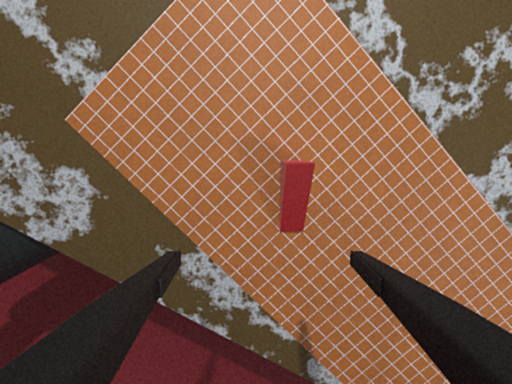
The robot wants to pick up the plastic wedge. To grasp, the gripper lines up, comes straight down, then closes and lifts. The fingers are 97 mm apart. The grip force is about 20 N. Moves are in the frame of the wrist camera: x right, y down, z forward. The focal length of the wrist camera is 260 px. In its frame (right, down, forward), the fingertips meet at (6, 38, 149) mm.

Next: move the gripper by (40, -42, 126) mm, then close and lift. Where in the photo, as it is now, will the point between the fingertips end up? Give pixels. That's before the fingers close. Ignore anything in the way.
(299, 187)

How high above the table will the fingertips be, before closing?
33 mm

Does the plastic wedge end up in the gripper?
Yes.
